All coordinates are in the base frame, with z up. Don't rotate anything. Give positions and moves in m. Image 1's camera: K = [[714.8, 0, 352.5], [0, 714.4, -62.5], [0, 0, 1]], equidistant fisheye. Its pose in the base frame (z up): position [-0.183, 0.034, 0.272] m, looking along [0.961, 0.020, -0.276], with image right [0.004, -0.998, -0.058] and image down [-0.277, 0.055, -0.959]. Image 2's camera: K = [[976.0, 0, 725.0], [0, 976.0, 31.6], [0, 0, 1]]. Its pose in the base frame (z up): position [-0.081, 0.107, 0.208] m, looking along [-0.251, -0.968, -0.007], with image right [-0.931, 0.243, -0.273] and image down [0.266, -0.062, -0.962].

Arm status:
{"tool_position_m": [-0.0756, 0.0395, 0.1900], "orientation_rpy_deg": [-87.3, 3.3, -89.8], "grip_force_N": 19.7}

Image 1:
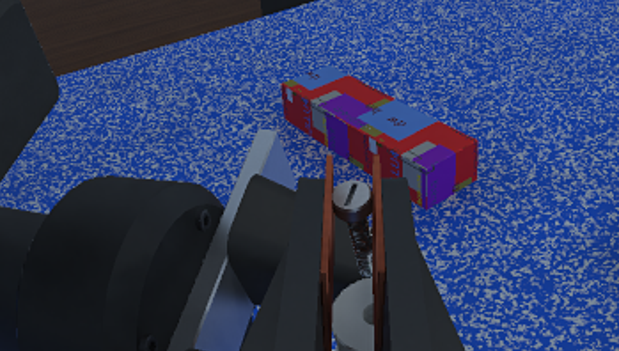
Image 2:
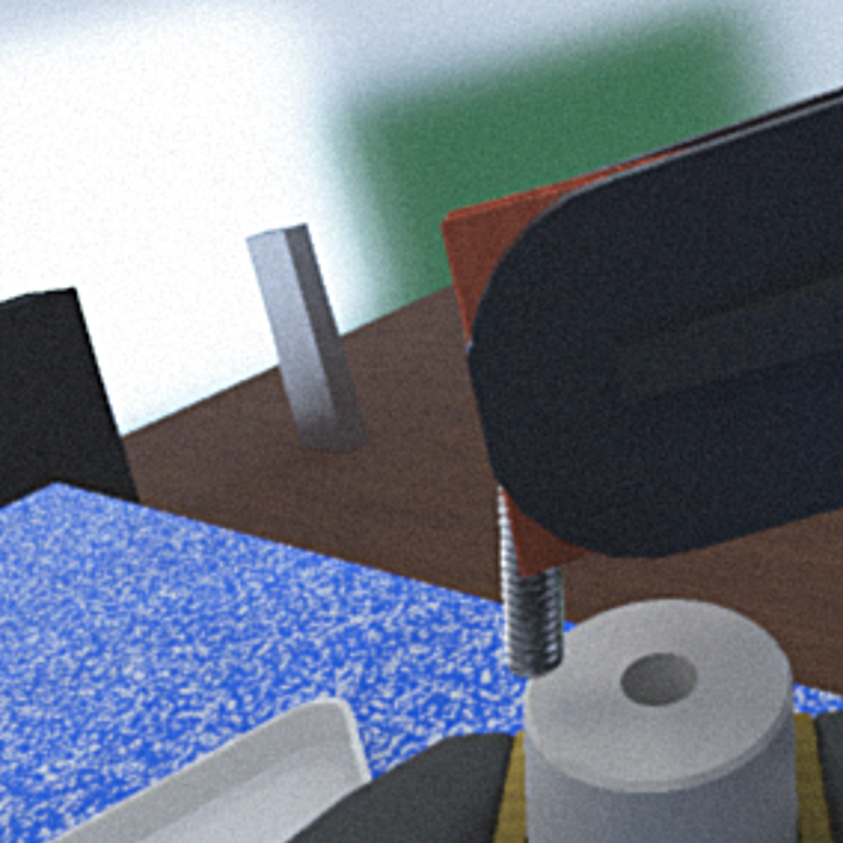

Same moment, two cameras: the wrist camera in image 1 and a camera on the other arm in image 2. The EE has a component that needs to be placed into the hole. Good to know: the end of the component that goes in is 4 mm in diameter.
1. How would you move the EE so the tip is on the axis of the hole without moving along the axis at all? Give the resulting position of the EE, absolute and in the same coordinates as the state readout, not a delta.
[-0.0838, 0.0388, 0.1881]
